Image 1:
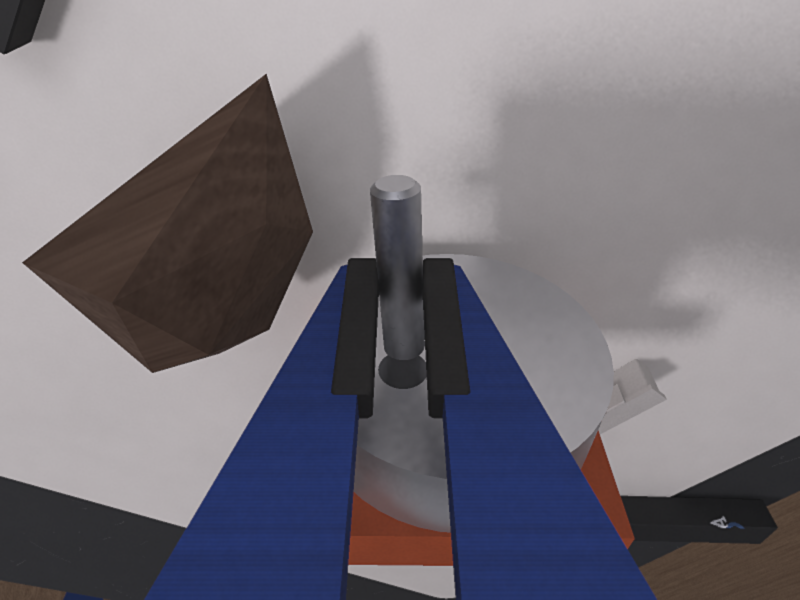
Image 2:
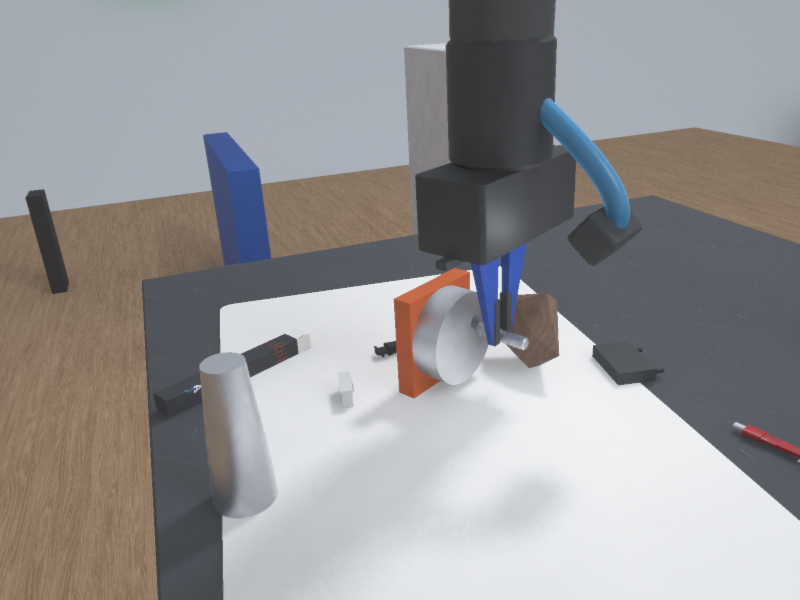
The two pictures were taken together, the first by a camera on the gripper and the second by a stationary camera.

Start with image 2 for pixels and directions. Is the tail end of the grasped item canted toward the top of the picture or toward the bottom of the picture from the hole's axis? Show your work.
Tip at (477, 327)
30 mm back along its center line: (513, 339)
If it were straight, that would be at (512, 338)
The difference has a component of 1.2 px toward the bottom of the picture
At about 1.39 px/mm, that's 1.2 / 1.39 = 0.9 mm
Its tail end leans asin(0.9 / 30) = 2° that way, so its tip points toward the top of the picture
=> Down
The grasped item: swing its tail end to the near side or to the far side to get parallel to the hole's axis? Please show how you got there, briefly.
If it were straight, the grasped item would be seen about 59° from end-on
It's seen about 63° from end-on
Its tail end leans 63 - 59 = 4° to the far side, so its tip points to the near side
=> Near side
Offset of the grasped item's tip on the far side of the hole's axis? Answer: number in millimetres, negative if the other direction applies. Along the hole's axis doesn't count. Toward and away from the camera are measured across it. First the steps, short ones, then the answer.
Image 2: tip at (477, 327), hole at (475, 321)
Image 1: tip at (404, 349), hole at (403, 369)
Let g be the gap along the axis, d the offset away from image 2's camera, and s the offset downward in image 2
s ≈ 3.6 mm
In image 2 it looks 2.9 mm out along the axis: 0.85 g + 0.52 d = 2.9
In image 1 it looks 0.3 mm across the axis (right is positive): -0.86 d + 0.52 s = 0.3
Solving: g = 2.3 mm, d = 1.8 mm
=> 1.8
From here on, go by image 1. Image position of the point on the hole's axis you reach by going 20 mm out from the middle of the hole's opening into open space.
(403, 302)
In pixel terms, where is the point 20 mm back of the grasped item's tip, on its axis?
(400, 277)
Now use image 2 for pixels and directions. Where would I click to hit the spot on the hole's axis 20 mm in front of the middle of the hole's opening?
(497, 328)
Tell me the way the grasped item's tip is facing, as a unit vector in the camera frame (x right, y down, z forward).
[-0.79, -0.27, 0.55]
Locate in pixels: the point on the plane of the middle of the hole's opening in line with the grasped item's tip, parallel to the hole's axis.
(475, 326)
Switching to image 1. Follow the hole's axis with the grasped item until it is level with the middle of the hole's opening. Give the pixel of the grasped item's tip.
(404, 356)
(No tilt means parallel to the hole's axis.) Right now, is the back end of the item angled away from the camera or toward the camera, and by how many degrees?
Away from the camera, 4 degrees
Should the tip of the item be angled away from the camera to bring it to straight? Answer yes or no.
yes
